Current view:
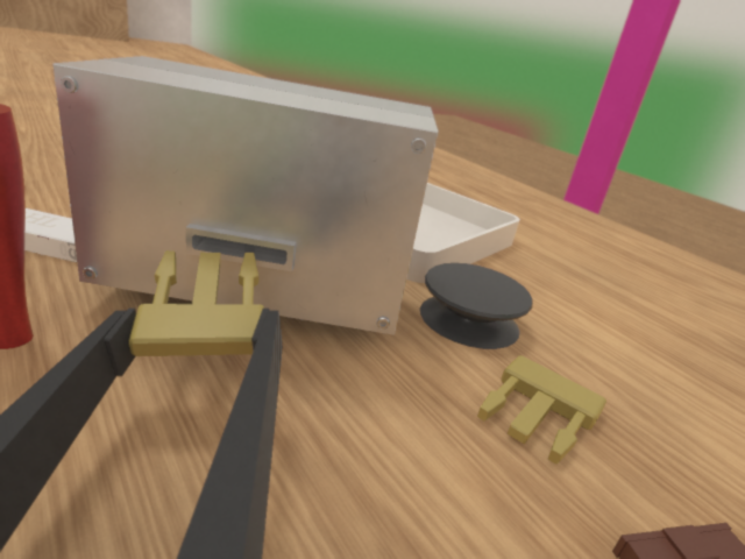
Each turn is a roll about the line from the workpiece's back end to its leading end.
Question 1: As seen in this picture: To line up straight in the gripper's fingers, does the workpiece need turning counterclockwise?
Yes
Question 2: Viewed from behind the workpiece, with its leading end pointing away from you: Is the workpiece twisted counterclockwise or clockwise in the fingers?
Clockwise
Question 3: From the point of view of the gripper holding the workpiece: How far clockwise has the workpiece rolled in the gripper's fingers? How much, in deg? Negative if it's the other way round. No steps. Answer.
9
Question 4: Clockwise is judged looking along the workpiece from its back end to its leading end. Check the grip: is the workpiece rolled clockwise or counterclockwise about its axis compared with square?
Clockwise
